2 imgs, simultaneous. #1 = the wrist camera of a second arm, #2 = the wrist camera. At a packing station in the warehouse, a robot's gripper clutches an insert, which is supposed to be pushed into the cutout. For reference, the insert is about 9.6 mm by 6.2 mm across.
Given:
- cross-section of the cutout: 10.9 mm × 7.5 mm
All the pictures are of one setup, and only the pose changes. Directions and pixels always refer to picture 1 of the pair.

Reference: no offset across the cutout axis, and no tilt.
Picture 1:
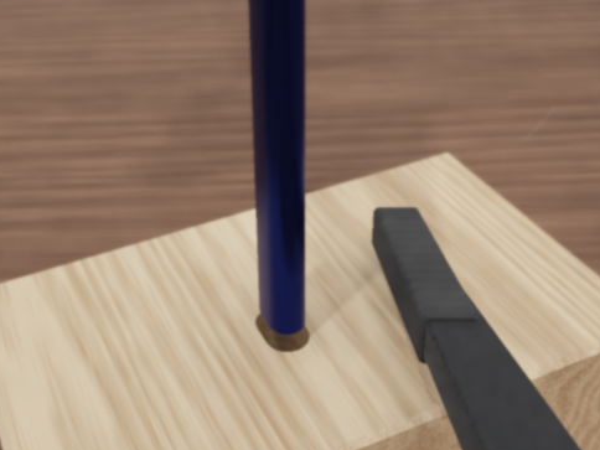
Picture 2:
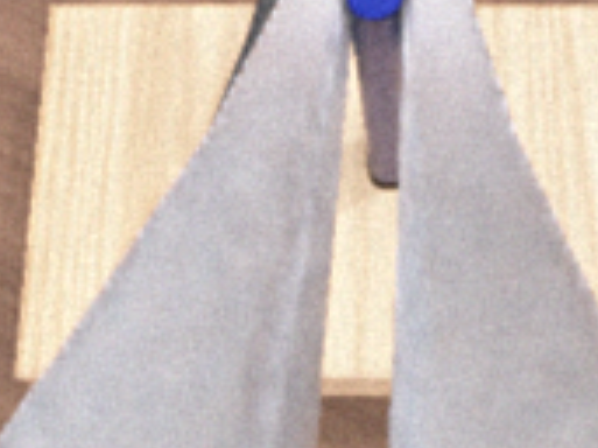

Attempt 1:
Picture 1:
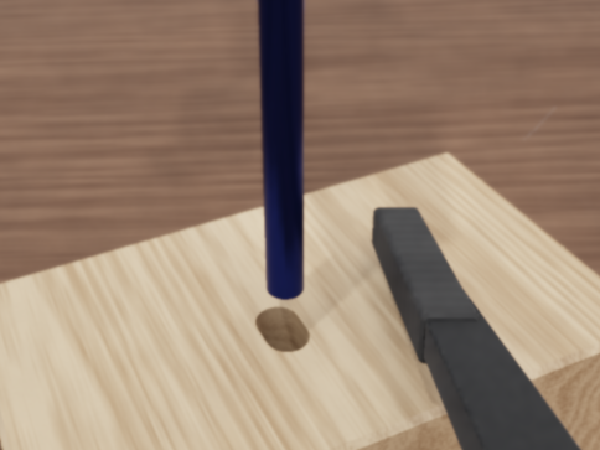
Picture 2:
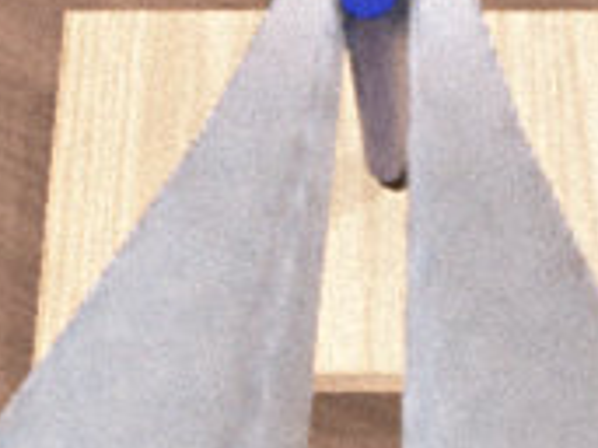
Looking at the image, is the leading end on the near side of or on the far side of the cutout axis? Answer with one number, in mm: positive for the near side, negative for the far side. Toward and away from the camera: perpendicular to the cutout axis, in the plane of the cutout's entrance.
-1.4
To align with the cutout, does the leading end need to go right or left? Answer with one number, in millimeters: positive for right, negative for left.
-0.5
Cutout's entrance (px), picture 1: (282, 328)
